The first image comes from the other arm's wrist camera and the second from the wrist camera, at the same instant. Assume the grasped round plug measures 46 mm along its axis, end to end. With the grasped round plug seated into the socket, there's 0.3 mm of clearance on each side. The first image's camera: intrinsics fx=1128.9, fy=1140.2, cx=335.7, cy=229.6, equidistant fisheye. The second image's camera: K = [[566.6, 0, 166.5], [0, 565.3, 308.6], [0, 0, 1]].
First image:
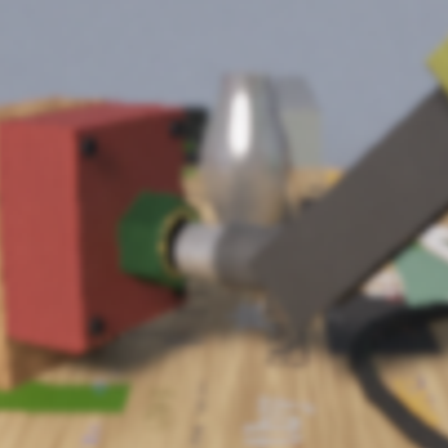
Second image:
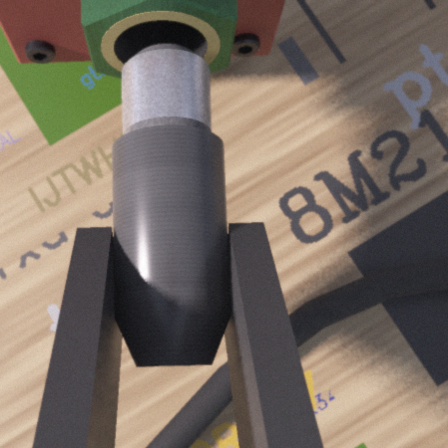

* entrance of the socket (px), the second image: [160, 48]
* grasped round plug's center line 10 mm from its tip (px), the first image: [218, 253]
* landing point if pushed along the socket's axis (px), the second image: [165, 54]
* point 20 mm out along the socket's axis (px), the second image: [164, 177]
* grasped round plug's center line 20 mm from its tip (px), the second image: [169, 188]
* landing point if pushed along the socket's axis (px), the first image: [181, 248]
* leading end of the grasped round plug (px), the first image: [185, 248]
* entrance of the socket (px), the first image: [180, 242]
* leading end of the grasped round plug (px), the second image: [165, 61]
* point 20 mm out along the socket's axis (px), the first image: [246, 251]
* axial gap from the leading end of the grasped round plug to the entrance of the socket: 1 mm

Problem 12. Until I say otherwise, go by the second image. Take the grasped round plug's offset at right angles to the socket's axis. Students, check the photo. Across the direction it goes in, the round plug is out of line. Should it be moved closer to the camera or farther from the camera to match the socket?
Closer

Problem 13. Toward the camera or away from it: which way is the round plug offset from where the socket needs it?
Away
